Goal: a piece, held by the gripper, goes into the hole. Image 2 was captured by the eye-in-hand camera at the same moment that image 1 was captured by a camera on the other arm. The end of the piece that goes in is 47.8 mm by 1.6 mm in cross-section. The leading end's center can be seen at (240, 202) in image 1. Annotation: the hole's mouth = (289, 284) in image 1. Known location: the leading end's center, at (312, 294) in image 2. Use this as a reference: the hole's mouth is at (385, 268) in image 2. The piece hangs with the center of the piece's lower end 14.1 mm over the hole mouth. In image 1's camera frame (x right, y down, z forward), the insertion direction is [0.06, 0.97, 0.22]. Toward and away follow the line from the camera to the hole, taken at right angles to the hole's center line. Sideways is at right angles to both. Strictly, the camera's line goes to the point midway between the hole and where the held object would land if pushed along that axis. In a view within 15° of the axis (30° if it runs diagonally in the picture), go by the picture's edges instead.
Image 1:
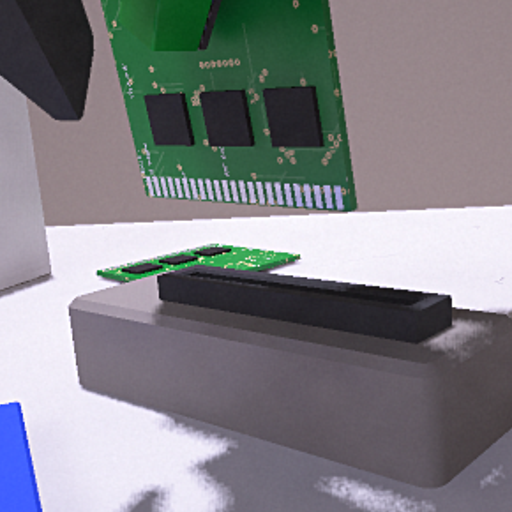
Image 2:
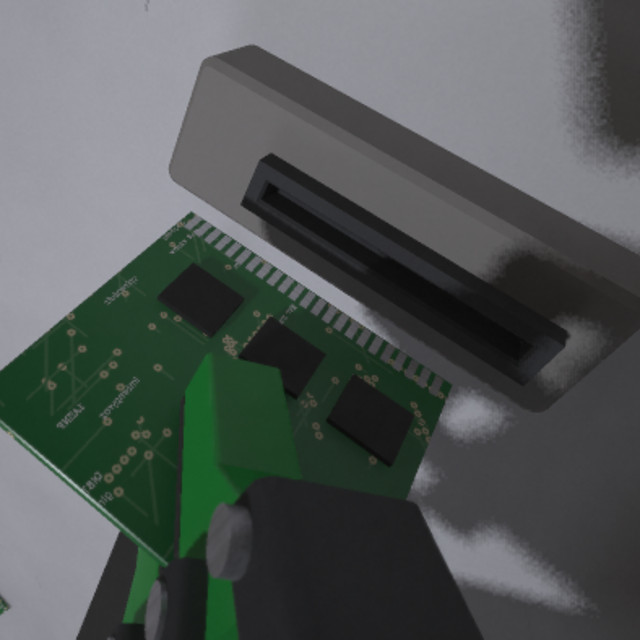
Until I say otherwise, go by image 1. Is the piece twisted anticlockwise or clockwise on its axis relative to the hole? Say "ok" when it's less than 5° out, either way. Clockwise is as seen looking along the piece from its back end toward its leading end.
ok
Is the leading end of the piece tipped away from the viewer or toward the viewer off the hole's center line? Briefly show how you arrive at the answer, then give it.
If it were straight, the piece would be seen about 83° from end-on
It's seen about 76° from end-on
Its back end leans 83 - 76 = 7° toward the viewer, so its leading end points away from the viewer
=> away
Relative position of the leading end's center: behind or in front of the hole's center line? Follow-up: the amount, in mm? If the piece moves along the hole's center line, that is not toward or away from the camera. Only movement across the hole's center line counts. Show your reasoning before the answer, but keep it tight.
Image 1: leading end at (240, 202), hole at (289, 284)
Image 2: leading end at (312, 294), hole at (385, 268)
Let g be the gap along the axis, d the offset away from image 1's camera, and s the offset to the right in image 1
s ≈ -6.9 mm
In image 1 it looks 14.3 mm out along the axis: 0.97 g + 0.24 d + 0.01 s = 14.3
In image 2 it looks 9.5 mm out along the axis: 0.51 g - 0.62 d - 0.59 s = 9.5
Solving: g = 14.1 mm, d = 2.8 mm
=> 2.8 mm behind
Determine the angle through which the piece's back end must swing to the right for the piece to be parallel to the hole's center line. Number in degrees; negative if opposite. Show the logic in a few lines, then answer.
Leading end at (240, 202)
20 mm back along its center line: (217, 81)
If it were straight, that would be at (229, 79)
The difference has a component of 11.7 px to the left
At about 6.3 px/mm, that's 11.7 / 6.3 = 1.9 mm
Its back end leans asin(1.9 / 20) = 5° that way, so its leading end points to the right
=> 5
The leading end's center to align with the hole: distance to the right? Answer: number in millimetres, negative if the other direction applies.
6.9
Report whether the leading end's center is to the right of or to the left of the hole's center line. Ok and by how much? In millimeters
6.9 mm left
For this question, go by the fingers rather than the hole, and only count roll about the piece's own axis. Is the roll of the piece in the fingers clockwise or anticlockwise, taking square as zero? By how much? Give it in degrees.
3° anticlockwise
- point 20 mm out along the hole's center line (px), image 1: (279, 165)
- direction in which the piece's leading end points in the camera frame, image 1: [0.14, 0.93, 0.34]
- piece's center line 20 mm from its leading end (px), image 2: (248, 379)
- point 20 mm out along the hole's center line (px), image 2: (345, 328)
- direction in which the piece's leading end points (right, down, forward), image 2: [0.55, -0.52, 0.66]
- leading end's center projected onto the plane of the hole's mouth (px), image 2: (343, 257)
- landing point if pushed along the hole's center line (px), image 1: (248, 284)
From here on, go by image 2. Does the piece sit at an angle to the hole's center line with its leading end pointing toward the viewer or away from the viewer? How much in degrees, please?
9° toward
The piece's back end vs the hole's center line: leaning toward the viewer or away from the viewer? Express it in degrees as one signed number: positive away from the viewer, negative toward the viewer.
9
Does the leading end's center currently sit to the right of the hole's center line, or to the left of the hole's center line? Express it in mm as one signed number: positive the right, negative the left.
-6.7
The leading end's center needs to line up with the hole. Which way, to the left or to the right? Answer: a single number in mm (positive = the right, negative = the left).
6.7
